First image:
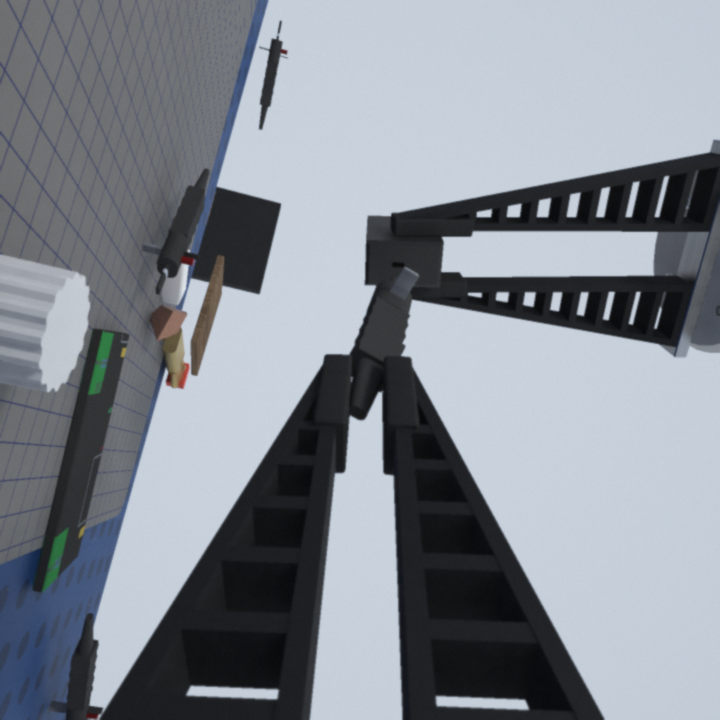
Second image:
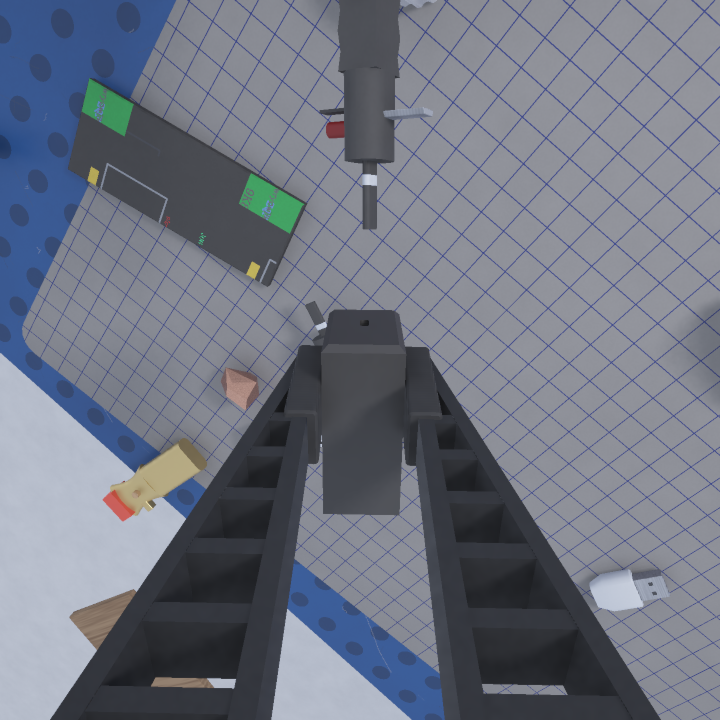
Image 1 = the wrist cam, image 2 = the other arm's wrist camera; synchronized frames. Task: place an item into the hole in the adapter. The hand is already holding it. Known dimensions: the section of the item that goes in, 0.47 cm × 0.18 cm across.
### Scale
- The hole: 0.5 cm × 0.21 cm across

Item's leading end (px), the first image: [397, 281]
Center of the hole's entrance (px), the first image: [398, 264]
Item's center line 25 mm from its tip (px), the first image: [389, 309]
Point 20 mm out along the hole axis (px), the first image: [399, 282]
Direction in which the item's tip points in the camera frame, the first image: [0.16, -0.45, 0.88]
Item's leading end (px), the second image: [369, 229]
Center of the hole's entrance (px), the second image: [364, 322]
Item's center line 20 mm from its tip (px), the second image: [369, 132]
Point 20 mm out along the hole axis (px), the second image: [365, 235]
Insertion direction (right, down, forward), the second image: [-0.01, 0.93, 0.36]
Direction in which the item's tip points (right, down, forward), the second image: [0.01, 0.97, 0.23]
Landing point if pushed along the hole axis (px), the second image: [368, 321]
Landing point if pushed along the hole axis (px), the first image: [395, 262]
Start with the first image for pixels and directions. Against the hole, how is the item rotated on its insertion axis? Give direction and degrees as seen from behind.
Clockwise 27°
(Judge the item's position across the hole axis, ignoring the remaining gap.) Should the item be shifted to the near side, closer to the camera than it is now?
No
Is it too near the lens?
Yes
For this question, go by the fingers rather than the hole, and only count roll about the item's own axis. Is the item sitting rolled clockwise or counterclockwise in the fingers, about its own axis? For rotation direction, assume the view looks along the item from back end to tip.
Clockwise
